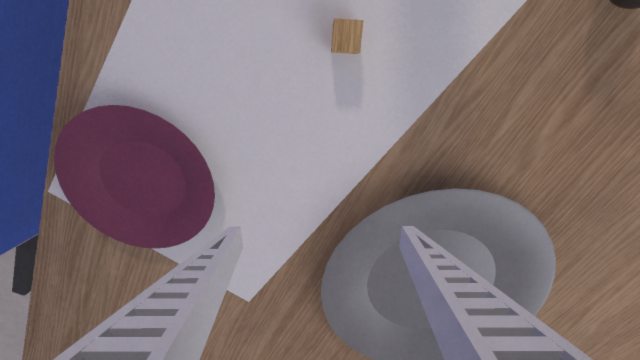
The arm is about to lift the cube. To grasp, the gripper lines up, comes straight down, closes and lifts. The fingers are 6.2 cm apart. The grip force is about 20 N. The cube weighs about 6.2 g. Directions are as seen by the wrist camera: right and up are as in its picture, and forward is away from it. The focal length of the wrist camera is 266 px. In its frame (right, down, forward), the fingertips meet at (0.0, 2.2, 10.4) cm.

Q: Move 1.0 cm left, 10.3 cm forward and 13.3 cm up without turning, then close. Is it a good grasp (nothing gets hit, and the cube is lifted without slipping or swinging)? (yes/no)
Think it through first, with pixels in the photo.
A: Open fingertips: (268, 37) and (348, 37)
Their height above the table: 1.5 cm
Way in: a finger hits the cube at (354, 43).
Answer: no

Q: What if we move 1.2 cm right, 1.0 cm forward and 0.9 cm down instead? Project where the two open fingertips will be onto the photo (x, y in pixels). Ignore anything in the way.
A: (275, 252) and (421, 252)

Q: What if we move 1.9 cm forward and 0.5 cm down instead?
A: (254, 238) and (388, 238)
